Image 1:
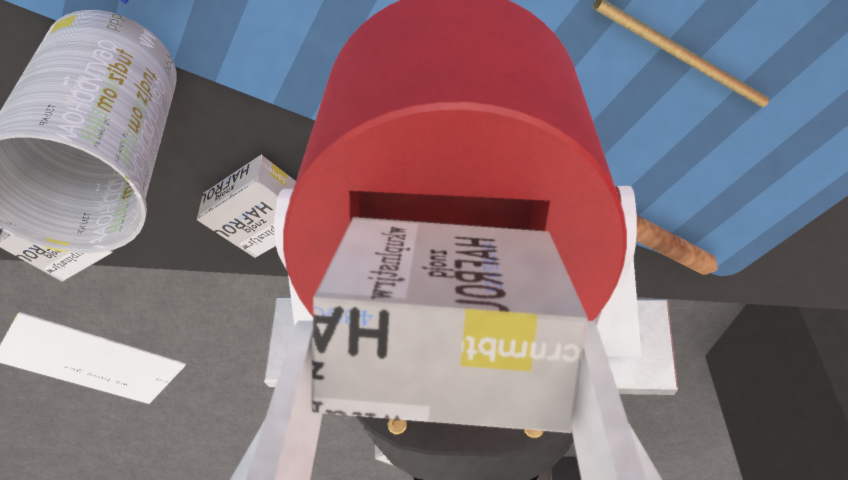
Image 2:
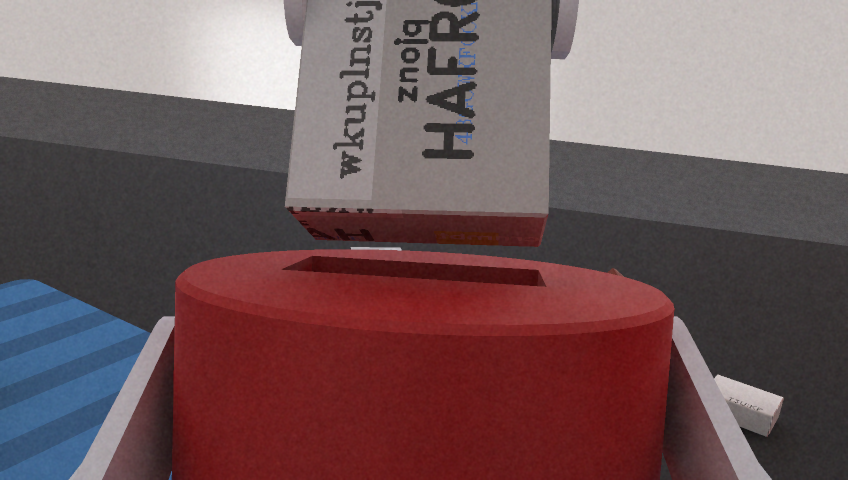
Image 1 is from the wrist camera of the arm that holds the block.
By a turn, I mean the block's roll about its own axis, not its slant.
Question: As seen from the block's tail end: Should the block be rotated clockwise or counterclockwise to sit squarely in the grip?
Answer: counterclockwise
